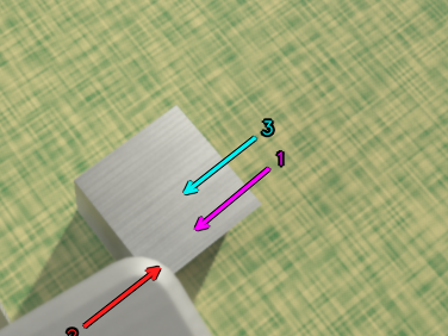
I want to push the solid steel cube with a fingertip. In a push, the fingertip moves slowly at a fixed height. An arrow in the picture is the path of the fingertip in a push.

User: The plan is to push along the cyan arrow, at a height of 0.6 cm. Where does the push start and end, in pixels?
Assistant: From (254, 138) to (185, 192)

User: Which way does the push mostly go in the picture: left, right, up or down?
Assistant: left

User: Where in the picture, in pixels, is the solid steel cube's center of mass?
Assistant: (159, 207)

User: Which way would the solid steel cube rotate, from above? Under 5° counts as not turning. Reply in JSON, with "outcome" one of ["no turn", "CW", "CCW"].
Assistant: {"outcome": "no turn"}
